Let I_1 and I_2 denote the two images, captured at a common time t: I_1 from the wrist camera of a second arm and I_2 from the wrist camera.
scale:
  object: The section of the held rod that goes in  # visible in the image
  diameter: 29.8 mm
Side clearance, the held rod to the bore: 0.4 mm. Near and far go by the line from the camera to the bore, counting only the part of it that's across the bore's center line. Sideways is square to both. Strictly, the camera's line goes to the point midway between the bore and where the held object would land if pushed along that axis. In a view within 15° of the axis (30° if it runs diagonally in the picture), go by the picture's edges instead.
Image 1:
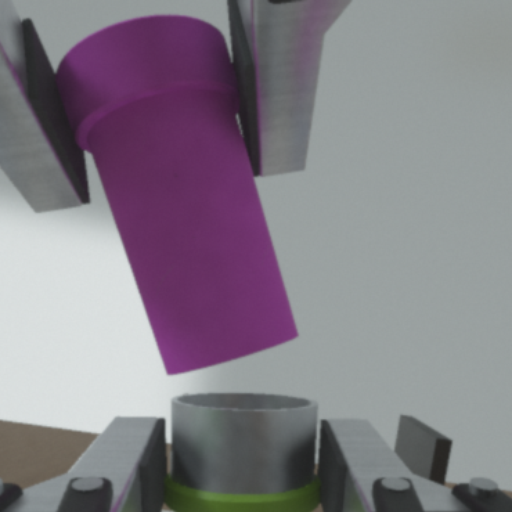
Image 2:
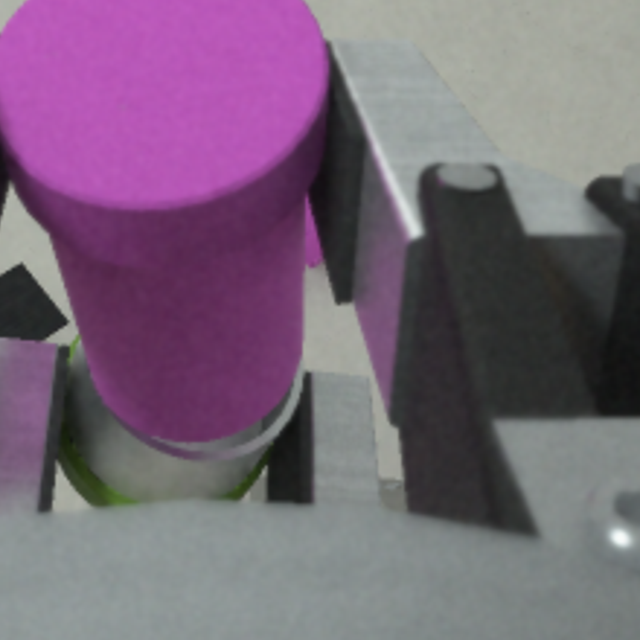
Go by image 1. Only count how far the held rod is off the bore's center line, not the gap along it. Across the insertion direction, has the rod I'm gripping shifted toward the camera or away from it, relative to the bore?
It has shifted toward the camera.
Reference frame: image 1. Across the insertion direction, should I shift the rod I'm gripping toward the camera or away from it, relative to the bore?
I should shift it away from the camera.
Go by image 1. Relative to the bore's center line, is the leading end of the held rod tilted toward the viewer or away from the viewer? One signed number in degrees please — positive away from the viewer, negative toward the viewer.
2
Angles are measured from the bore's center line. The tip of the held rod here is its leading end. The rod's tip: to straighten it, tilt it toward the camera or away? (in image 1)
Toward, by 2°.
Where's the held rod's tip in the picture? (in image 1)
(233, 354)
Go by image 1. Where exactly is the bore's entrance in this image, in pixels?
(245, 400)
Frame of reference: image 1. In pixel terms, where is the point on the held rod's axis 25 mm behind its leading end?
(197, 239)
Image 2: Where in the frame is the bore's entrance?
(197, 349)
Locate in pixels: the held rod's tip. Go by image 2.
(195, 335)
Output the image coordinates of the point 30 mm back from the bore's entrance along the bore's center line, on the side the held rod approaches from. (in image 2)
(257, 239)
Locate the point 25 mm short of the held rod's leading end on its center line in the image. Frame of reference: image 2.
(182, 240)
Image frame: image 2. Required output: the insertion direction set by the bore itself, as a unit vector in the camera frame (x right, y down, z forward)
[-0.30, 0.67, 0.68]
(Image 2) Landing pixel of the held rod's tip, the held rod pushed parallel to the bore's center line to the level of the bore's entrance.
(177, 370)
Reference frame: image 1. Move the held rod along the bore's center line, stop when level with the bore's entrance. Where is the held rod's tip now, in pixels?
(232, 401)
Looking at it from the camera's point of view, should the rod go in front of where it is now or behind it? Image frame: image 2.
behind
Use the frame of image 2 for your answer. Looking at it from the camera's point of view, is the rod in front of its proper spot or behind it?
front
